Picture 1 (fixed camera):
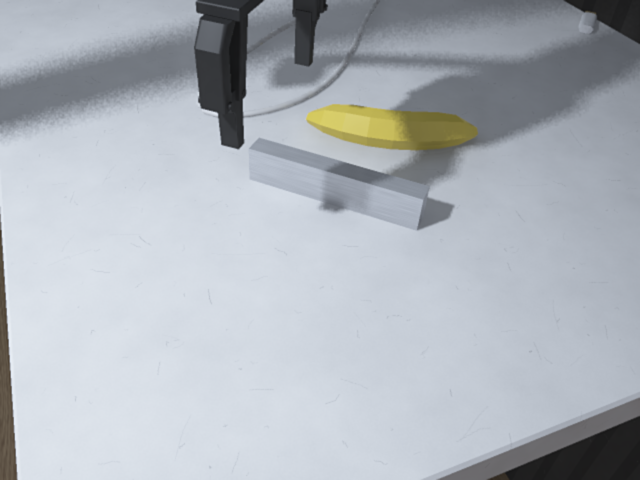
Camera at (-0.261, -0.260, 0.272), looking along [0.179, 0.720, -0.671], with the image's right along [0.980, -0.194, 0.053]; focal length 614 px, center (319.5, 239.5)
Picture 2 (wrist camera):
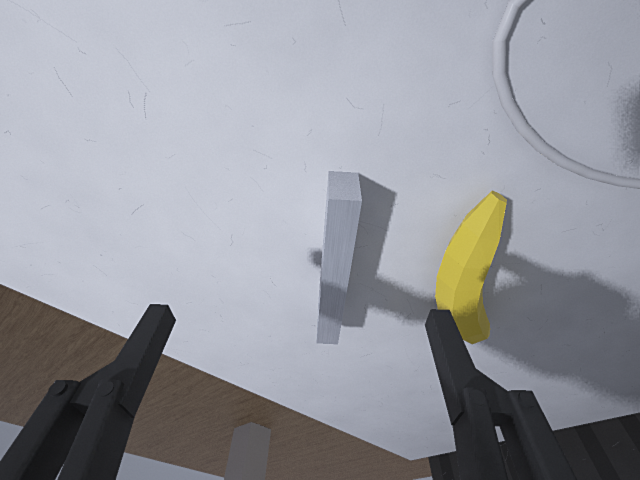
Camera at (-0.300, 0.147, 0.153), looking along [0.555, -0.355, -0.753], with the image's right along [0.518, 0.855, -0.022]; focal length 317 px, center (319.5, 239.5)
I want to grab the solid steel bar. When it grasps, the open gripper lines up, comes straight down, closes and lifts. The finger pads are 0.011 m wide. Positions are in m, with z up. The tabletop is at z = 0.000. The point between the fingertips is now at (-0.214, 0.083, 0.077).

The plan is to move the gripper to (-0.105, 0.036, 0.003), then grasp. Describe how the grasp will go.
The fingers miss it, and close on air.

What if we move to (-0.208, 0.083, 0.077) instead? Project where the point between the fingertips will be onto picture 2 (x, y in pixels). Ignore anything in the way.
(306, 322)

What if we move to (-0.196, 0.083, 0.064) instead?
(322, 310)

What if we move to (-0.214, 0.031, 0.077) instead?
(206, 348)

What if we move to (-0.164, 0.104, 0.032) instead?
(383, 284)
